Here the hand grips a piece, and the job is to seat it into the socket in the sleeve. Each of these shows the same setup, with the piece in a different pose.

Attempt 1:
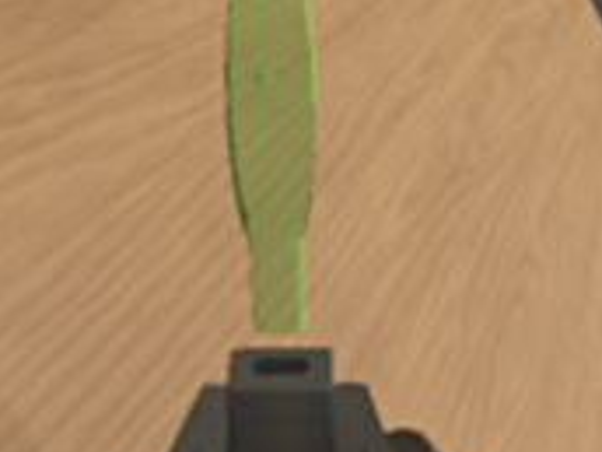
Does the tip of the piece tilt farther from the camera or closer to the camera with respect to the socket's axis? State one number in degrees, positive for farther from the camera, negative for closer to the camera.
0
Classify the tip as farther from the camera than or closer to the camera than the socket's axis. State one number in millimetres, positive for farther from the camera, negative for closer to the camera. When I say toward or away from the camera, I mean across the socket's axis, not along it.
0.0
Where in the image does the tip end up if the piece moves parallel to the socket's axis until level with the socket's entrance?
(280, 366)

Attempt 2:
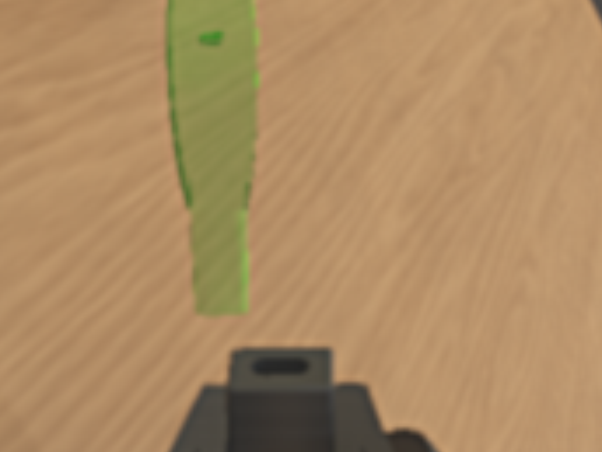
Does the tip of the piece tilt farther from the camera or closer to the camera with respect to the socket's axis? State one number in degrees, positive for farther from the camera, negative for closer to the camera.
-7
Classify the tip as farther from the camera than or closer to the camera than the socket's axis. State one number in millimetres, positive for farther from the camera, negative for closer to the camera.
-3.2
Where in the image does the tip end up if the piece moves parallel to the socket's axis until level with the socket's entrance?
(225, 382)

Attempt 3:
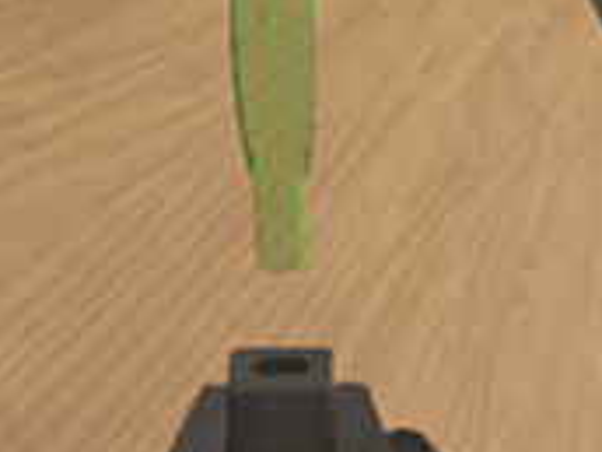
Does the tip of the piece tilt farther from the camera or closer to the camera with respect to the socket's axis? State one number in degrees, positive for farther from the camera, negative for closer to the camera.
0
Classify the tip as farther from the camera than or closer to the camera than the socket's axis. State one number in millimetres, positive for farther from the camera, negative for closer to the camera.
8.6
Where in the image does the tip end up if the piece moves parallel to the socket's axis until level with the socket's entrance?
(284, 332)

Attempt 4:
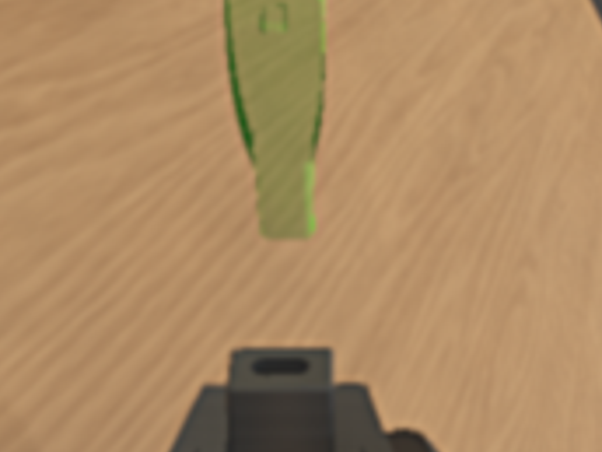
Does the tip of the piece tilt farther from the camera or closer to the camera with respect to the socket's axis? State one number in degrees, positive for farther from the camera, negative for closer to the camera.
22
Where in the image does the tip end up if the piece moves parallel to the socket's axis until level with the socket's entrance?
(291, 366)

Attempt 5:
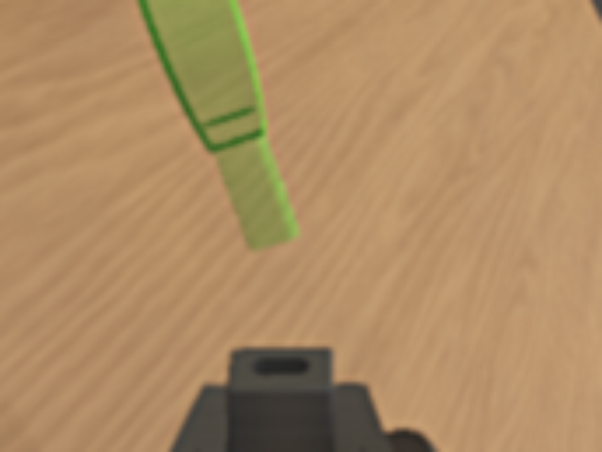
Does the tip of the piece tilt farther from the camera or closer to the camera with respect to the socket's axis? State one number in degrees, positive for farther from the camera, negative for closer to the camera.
-8
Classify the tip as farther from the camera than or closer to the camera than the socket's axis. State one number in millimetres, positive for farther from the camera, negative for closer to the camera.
1.8
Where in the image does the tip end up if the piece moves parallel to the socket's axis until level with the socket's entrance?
(278, 358)

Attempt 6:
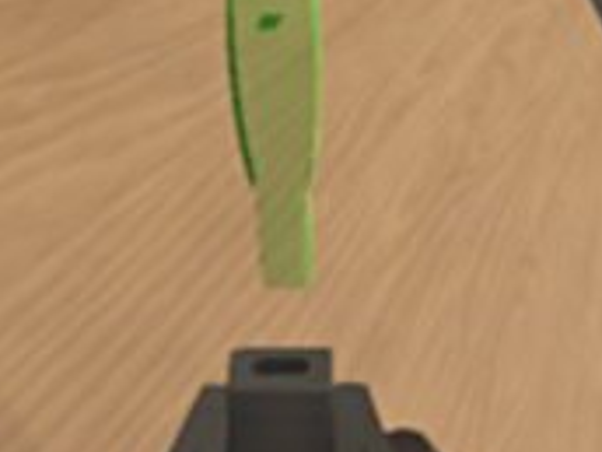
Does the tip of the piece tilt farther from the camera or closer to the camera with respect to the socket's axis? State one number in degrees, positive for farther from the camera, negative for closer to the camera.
-2
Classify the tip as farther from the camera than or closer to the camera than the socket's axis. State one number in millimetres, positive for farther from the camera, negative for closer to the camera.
0.8
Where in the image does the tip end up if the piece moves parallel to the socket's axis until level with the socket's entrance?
(290, 362)

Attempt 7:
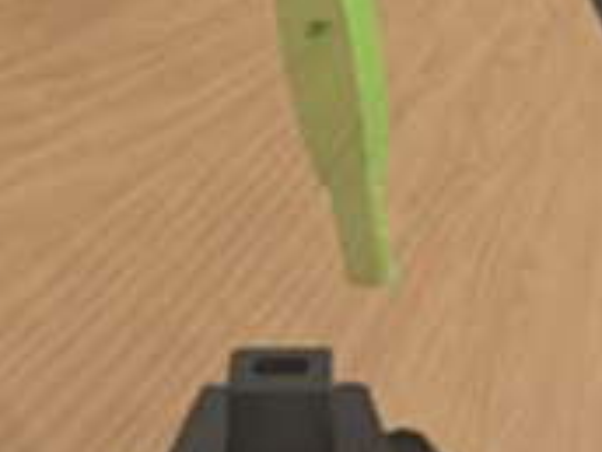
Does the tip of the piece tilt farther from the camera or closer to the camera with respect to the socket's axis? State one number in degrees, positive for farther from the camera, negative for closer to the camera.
-6
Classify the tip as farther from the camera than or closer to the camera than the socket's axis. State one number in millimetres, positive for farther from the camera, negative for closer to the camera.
5.2
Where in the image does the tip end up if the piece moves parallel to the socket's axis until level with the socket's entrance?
(370, 344)

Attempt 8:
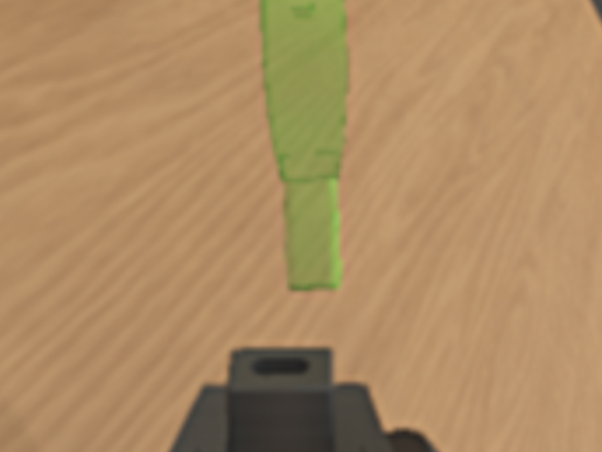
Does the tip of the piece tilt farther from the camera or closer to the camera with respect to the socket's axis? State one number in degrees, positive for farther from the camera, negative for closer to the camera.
-20
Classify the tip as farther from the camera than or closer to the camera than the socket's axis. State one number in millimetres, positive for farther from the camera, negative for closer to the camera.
-0.8
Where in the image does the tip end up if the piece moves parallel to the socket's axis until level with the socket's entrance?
(316, 368)
